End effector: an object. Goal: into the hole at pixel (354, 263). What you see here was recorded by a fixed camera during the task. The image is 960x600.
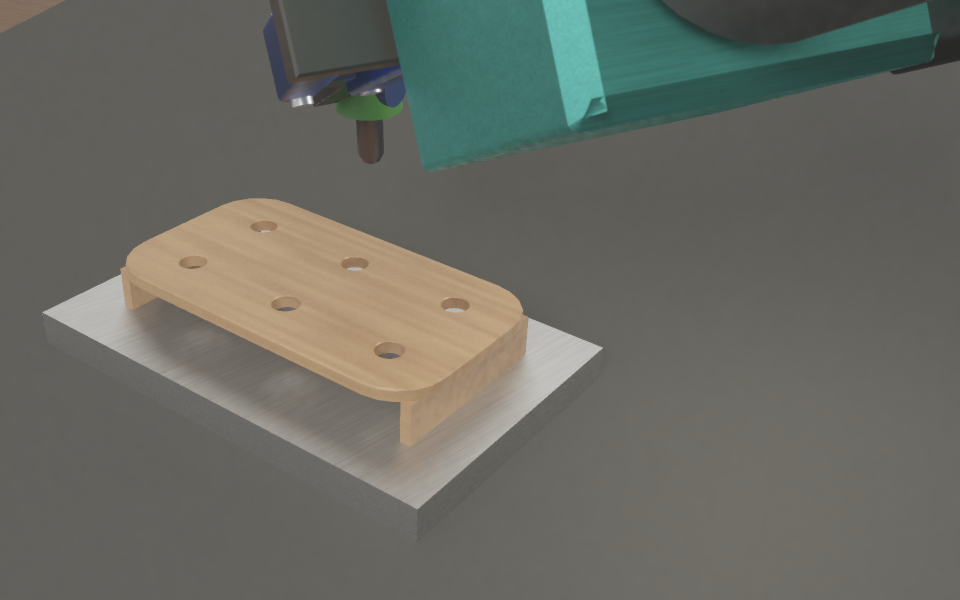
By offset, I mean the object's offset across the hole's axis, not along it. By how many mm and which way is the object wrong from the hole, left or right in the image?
4.4 mm right
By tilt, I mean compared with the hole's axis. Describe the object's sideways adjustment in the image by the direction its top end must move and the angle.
Right, 2°
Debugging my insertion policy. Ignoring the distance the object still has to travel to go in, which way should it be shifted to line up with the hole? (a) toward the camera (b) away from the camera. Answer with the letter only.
a
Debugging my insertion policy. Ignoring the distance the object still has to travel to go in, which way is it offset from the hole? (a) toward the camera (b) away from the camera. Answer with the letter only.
b
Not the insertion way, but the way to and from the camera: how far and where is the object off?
9.5 mm too far from the camera
